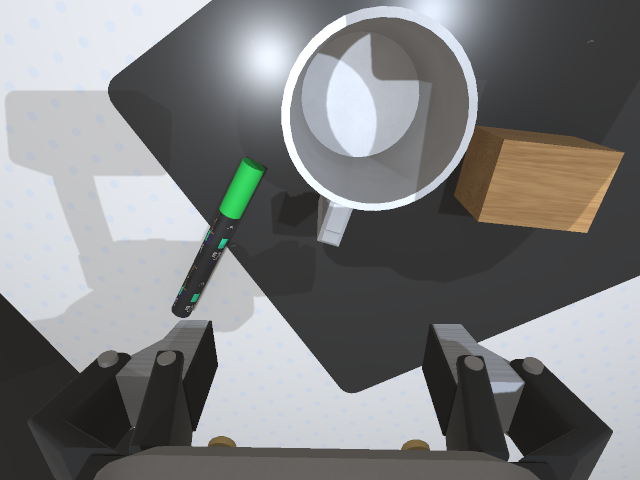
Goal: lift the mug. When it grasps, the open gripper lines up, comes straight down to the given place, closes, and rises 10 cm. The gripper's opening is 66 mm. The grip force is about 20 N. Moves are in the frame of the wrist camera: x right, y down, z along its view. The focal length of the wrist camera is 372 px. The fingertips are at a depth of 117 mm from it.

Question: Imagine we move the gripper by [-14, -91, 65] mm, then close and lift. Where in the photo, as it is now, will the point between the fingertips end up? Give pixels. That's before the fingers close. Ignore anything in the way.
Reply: [290, 121]

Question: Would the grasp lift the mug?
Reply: Yes
